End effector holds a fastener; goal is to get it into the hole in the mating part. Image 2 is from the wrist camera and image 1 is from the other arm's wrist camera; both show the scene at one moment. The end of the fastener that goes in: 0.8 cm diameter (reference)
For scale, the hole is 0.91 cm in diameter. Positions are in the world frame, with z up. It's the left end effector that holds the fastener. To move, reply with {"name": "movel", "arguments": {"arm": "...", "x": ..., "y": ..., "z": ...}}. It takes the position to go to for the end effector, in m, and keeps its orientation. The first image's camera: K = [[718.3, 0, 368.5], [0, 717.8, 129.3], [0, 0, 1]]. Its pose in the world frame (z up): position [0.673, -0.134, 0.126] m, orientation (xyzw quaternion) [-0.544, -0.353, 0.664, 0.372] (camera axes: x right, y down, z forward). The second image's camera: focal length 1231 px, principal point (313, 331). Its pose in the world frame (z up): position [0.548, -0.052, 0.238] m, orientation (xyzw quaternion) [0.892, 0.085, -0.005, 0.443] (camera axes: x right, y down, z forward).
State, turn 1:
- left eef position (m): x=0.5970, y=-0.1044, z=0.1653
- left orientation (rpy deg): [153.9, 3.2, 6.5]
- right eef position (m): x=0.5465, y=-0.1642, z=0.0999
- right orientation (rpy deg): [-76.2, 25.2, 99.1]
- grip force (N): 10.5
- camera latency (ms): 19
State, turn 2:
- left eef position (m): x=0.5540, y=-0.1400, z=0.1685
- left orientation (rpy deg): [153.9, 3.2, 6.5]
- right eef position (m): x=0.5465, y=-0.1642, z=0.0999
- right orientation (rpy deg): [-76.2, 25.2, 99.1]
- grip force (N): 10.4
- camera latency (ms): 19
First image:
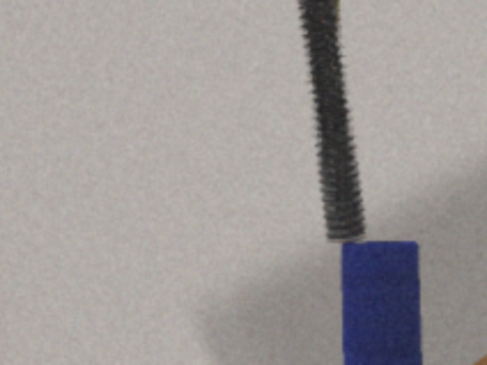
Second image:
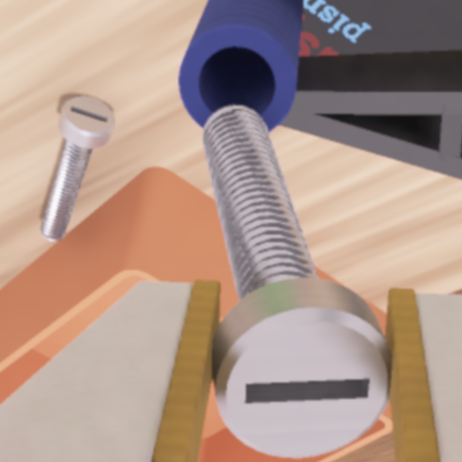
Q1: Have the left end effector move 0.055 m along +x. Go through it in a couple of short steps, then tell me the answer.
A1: Now at x=0.5540, y=-0.1400, z=0.1685
Move by x=0.0550, y=0.0000, z=0.0000
x: 0.5540 + 0.0550 = 0.6090
y: -0.1400 + 0.0000 = -0.1400
z: 0.1685 + 0.0000 = 0.1685
=> {"name": "movel", "arguments": {"arm": "left", "x": 0.6090, "y": -0.1400, "z": 0.1685}}
